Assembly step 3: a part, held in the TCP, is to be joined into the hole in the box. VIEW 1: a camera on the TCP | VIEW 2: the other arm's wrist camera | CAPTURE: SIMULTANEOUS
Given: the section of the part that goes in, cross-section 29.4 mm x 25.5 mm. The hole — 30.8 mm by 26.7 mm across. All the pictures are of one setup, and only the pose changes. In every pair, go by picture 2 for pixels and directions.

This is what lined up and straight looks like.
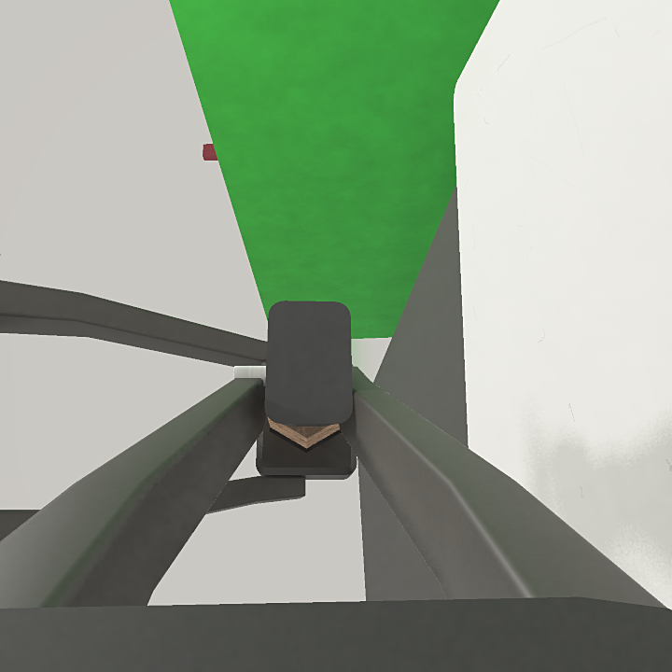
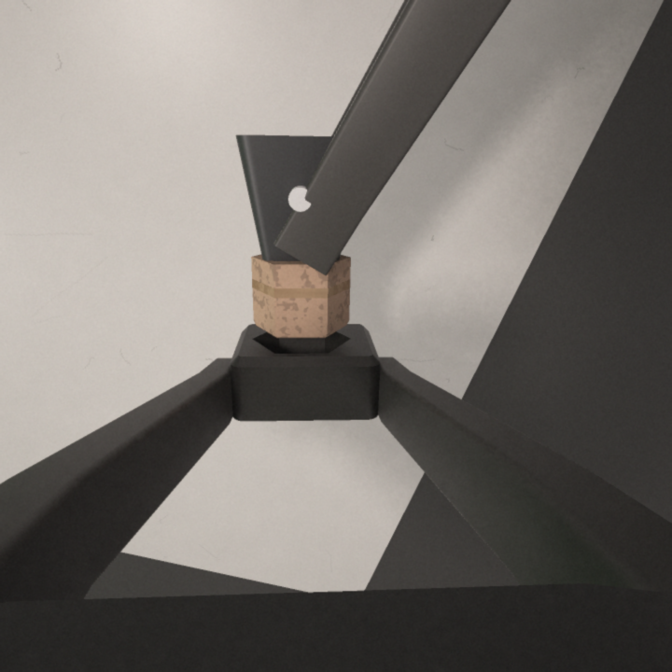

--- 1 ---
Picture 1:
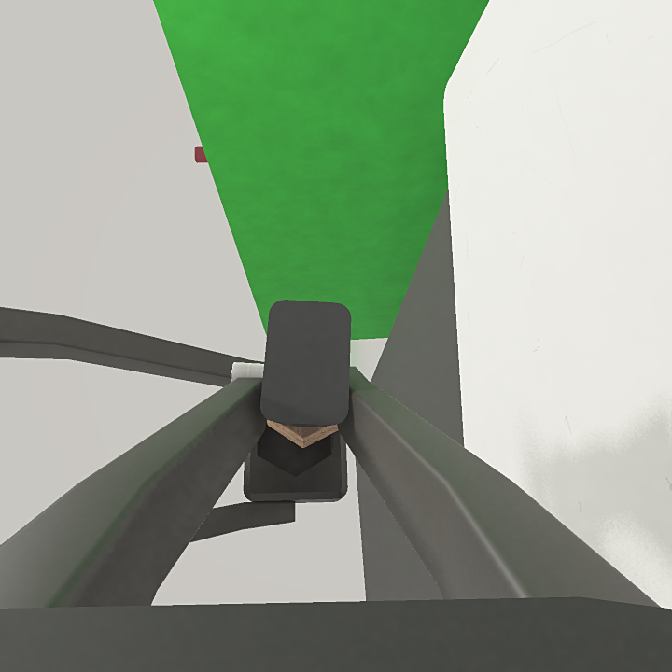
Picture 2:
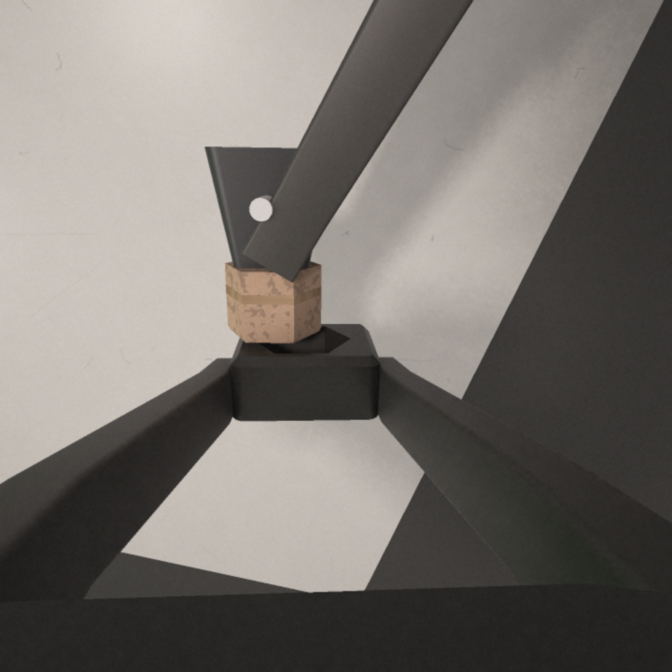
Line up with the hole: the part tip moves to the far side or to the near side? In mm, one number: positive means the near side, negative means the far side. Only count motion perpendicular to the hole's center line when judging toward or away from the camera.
+4.0

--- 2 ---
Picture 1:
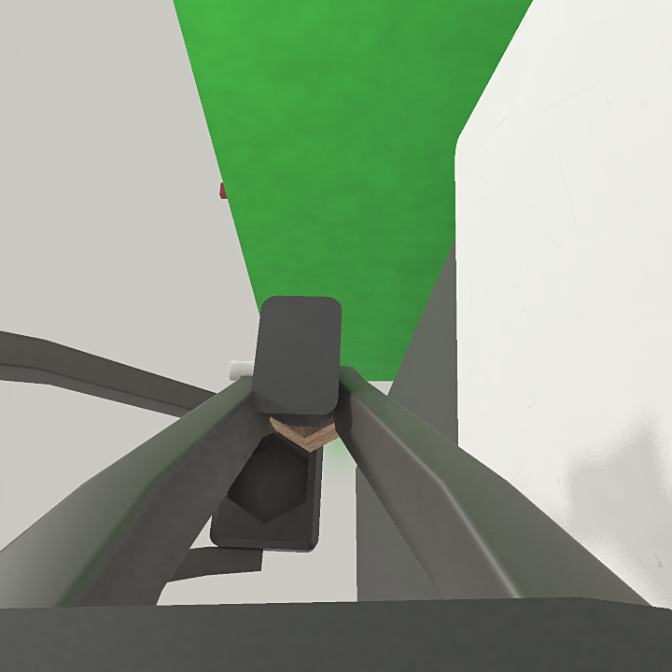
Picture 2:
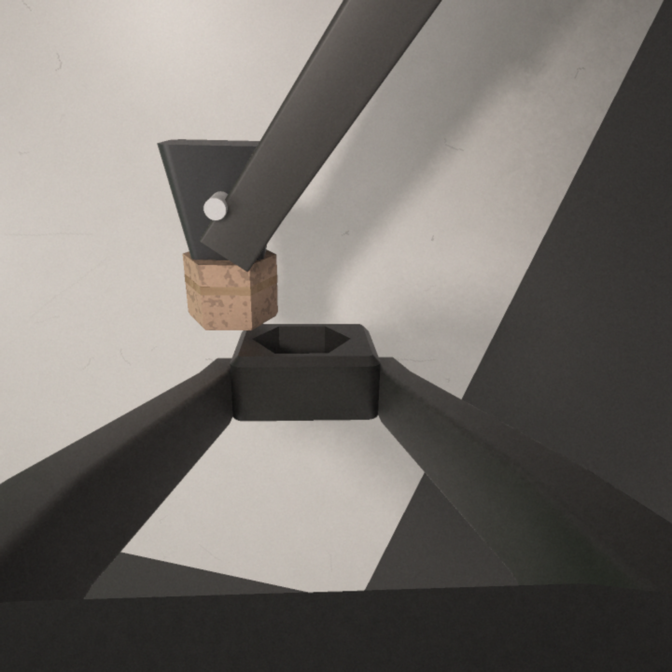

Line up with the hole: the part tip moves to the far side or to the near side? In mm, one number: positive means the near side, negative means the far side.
+15.5

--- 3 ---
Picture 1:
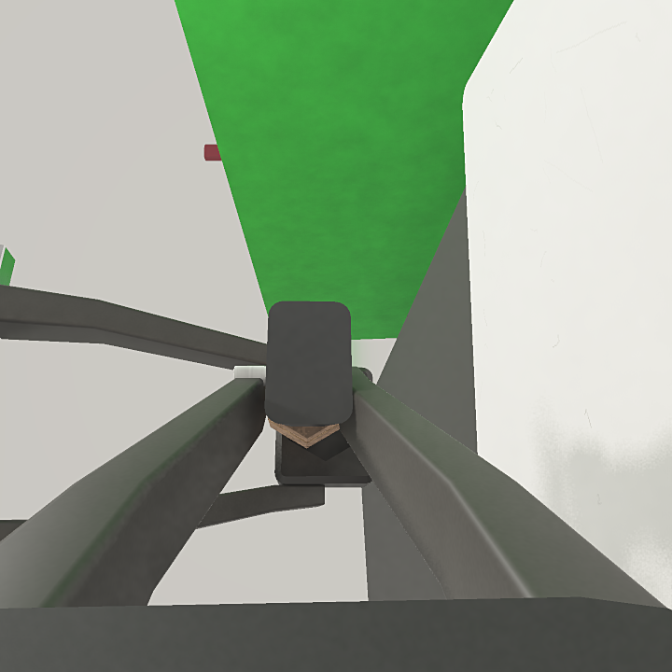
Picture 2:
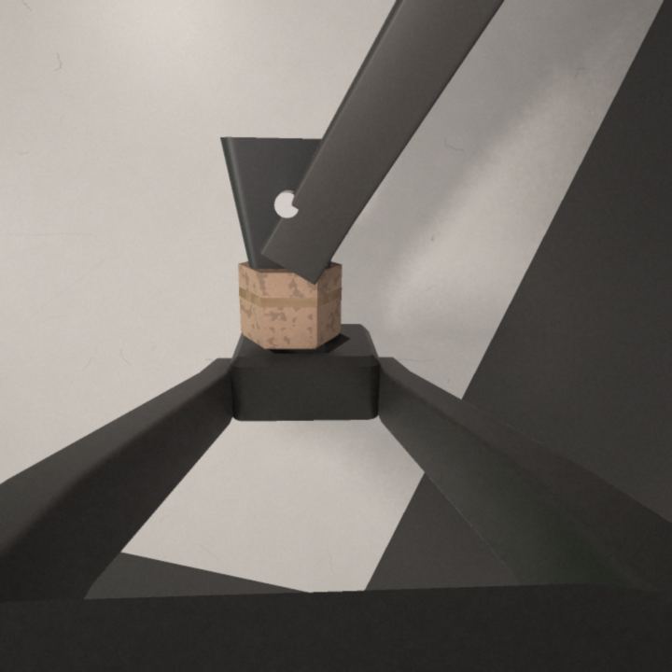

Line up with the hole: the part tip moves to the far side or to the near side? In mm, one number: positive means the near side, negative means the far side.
-6.8
